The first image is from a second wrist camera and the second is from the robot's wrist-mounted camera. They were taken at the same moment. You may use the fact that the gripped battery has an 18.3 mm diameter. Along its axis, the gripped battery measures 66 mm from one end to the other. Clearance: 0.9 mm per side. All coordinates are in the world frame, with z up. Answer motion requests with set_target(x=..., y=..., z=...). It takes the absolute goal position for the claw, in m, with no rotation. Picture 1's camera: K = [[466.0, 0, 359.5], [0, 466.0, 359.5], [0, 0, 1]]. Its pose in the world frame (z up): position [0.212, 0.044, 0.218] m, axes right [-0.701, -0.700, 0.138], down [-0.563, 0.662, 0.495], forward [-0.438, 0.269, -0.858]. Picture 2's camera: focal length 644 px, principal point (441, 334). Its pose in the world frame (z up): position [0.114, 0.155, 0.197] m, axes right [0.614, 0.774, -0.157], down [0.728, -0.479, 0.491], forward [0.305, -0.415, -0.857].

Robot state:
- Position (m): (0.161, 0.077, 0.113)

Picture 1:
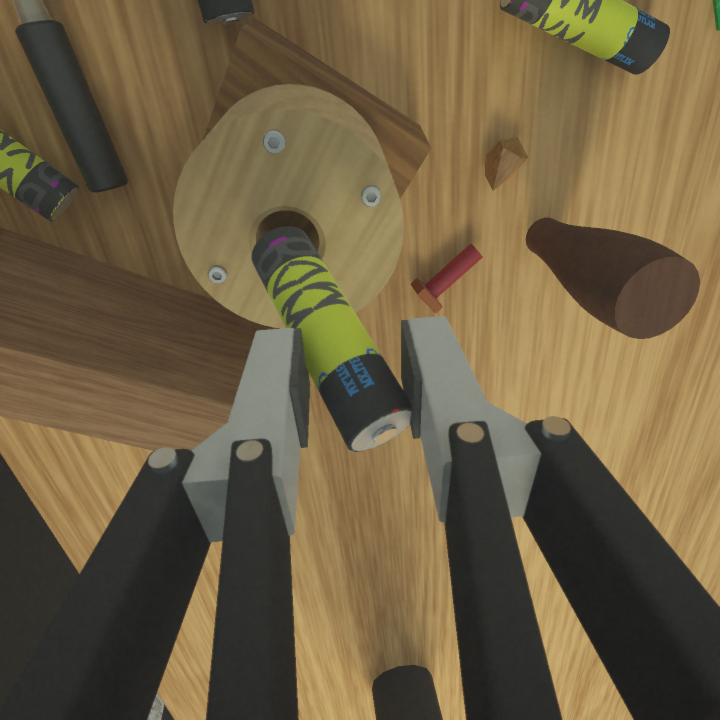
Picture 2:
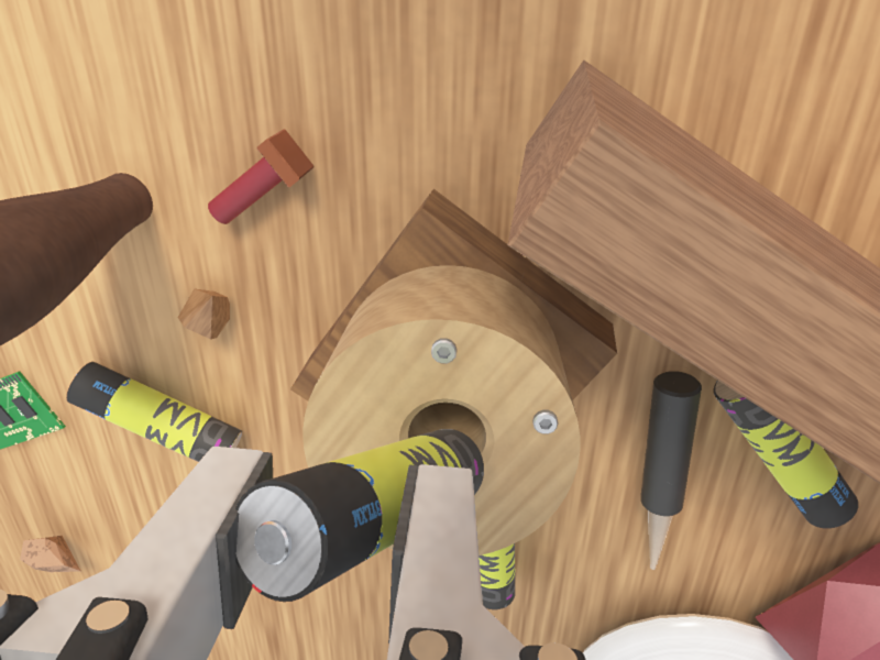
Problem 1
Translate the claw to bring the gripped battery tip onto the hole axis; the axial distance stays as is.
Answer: set_target(x=0.159, y=0.077, z=0.113)

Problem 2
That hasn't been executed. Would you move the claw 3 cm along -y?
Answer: set_target(x=0.161, y=0.047, z=0.113)
